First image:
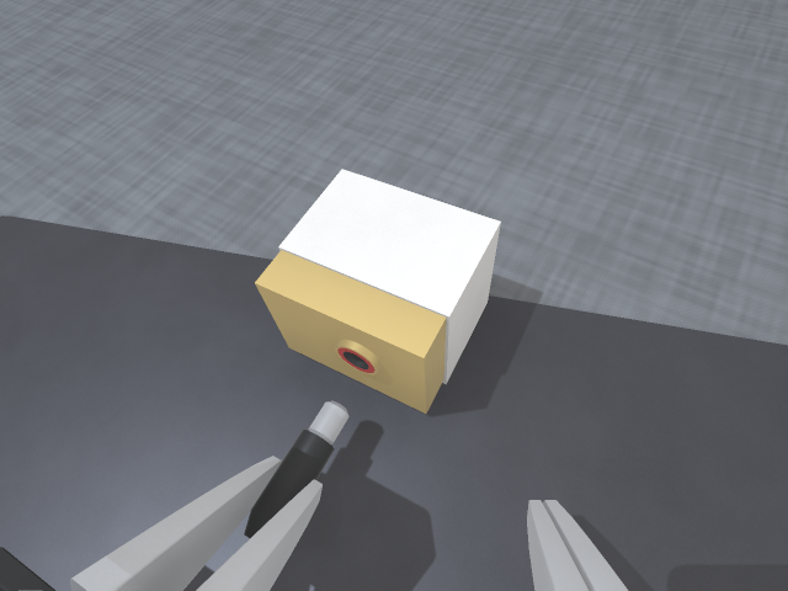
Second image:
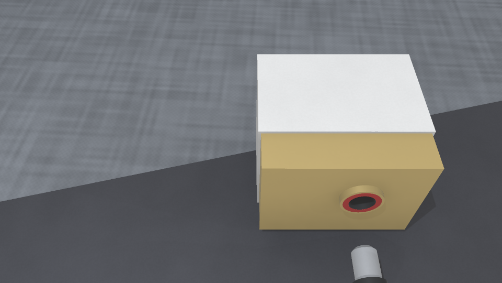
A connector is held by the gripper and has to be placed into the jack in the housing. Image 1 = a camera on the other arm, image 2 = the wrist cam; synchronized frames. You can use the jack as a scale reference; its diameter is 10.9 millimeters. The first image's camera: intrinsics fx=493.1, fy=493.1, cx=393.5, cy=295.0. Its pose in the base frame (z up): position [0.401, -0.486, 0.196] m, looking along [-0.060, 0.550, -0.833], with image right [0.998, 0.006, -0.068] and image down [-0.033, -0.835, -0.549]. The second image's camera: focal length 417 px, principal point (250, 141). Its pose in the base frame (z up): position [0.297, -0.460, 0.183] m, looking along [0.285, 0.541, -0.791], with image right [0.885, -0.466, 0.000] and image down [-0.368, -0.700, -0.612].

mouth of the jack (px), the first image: (356, 360)
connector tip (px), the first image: (339, 406)
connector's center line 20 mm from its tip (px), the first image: (308, 455)
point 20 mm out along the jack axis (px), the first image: (326, 407)
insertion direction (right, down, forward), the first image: [0.47, -0.75, 0.46]
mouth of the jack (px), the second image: (362, 203)
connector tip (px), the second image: (363, 248)
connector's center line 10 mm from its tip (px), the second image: (367, 273)
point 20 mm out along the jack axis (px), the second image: (370, 250)
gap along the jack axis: 15.1 mm
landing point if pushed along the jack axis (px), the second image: (357, 215)
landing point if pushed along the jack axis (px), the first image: (359, 372)

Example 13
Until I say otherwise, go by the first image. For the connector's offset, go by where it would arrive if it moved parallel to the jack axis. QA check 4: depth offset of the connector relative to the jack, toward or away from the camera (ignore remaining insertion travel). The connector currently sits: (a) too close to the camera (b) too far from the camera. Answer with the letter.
b

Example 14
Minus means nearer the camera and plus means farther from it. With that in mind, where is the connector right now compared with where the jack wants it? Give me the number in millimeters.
+9.5 mm

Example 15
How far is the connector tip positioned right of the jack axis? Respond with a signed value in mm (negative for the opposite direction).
3.5

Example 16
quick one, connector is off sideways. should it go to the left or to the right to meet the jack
to the left

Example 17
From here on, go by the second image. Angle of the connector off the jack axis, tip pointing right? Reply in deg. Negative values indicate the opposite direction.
0
